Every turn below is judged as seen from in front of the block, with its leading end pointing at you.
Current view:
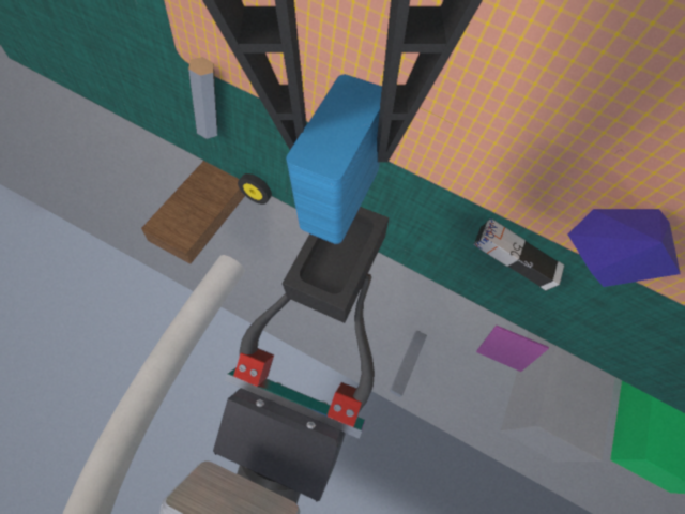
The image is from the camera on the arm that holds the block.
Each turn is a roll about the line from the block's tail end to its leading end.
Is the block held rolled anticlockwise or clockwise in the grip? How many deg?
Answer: anticlockwise, 25°

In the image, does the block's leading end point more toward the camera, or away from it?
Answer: away

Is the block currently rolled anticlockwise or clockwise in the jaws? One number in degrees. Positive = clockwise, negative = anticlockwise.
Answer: -25
